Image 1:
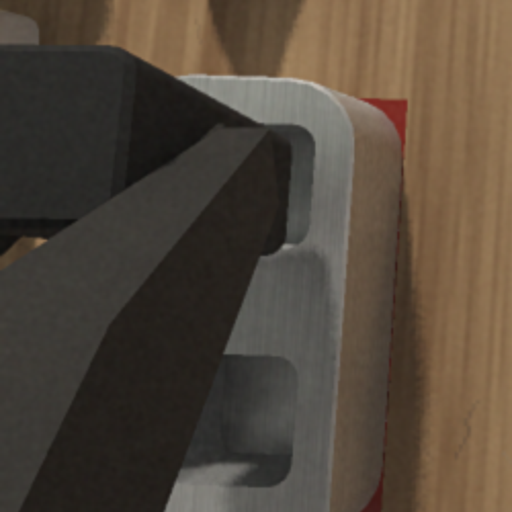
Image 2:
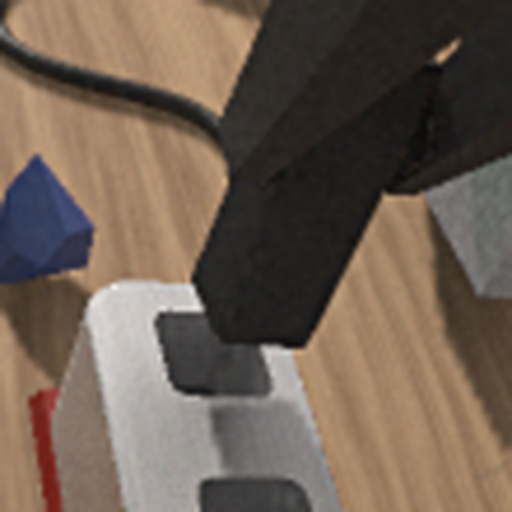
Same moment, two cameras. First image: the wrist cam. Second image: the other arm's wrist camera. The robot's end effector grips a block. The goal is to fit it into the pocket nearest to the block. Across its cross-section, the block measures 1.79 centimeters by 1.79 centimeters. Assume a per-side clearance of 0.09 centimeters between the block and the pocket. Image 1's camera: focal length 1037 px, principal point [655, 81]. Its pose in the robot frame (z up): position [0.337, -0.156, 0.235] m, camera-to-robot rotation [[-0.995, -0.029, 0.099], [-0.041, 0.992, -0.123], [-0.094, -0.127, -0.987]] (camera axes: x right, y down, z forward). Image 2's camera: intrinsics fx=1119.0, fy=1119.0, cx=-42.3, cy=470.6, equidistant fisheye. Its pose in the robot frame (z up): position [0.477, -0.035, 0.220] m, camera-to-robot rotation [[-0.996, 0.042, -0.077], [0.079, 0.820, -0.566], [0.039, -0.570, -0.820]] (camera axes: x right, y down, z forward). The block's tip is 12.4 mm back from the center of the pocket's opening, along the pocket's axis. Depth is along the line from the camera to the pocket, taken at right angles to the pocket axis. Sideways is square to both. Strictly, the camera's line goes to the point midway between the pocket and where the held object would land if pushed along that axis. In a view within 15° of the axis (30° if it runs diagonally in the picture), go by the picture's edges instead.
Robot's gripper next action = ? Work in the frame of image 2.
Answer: Tilt the block's tail end 6.0° nearer to the camera, pivoting on its tip. Shift the block 2.4 mm to the left. Then guide it straight in.
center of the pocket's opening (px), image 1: [250, 184]
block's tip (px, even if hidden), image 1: [228, 194]
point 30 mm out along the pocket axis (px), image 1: [161, 178]
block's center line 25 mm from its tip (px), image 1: [158, 172]
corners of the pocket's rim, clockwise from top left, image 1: [194, 120], [317, 125], [307, 249], [183, 245]
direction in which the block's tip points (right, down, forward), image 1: [-0.05, 0.21, 0.98]
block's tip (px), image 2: [247, 313]
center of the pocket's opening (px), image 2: [213, 353]
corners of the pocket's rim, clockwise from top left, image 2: [150, 309], [250, 314], [278, 399], [172, 395]
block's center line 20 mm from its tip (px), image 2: [290, 219]
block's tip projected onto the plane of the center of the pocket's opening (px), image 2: [225, 361]
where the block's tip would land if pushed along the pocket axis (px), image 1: [260, 195]
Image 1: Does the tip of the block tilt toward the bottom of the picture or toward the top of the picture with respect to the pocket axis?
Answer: down
